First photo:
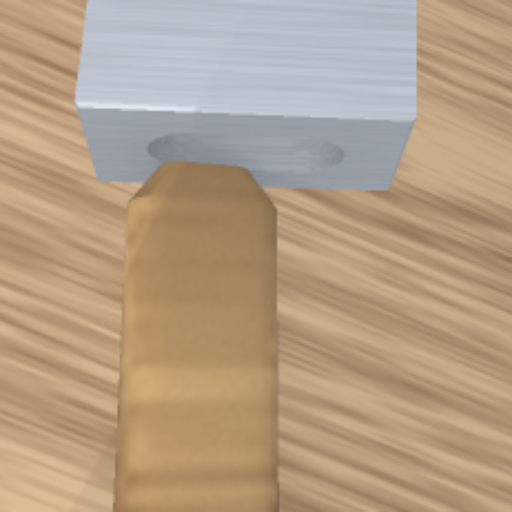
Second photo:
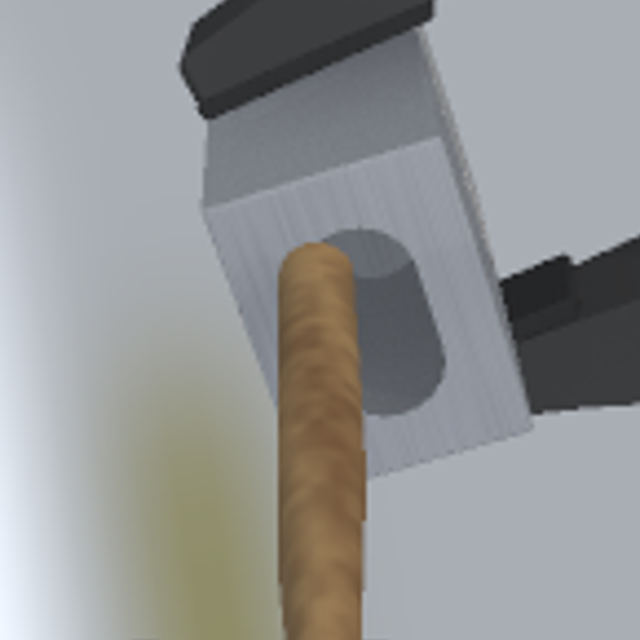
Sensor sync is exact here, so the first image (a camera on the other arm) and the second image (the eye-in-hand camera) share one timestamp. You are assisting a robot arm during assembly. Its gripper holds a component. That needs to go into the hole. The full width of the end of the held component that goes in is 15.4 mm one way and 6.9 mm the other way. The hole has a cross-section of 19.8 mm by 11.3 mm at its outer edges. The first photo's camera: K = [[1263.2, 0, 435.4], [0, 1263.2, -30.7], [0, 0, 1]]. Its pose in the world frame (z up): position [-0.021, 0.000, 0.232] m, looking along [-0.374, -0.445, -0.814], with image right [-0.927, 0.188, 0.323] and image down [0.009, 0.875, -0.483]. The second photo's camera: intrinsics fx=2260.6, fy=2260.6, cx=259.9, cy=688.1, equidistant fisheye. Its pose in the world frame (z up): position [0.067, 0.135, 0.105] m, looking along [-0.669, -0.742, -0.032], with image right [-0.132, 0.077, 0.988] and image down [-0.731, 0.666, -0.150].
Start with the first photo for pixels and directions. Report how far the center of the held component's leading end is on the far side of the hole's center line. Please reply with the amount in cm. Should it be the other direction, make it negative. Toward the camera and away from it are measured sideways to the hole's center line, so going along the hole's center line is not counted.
+0.44
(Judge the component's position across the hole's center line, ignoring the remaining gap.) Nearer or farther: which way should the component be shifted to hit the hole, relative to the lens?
Nearer
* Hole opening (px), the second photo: (372, 324)
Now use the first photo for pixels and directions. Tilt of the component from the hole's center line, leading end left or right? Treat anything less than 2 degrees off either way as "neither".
Left
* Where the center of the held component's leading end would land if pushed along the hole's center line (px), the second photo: (314, 297)
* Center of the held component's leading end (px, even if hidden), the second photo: (314, 299)
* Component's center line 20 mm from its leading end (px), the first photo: (200, 369)
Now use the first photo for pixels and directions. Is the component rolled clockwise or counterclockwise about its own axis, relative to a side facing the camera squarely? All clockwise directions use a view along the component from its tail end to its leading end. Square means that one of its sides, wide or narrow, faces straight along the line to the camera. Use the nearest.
Clockwise
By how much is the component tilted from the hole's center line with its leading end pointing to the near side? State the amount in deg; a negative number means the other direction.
+1
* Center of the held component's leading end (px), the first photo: (203, 168)
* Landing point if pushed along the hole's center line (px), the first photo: (204, 165)
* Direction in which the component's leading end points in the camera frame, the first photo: [-0.06, -0.90, 0.43]
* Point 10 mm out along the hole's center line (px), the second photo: (377, 368)
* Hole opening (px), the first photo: (246, 153)
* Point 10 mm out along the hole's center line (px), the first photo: (241, 251)
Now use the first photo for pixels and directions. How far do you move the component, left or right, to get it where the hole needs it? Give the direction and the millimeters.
4.2 mm right
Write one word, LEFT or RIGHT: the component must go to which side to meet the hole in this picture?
RIGHT
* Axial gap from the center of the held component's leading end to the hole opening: 0.04 cm
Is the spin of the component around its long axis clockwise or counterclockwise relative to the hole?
Clockwise
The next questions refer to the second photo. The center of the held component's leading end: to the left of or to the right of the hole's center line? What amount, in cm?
0.52 cm left
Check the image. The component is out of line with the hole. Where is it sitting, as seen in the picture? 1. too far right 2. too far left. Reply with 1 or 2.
2
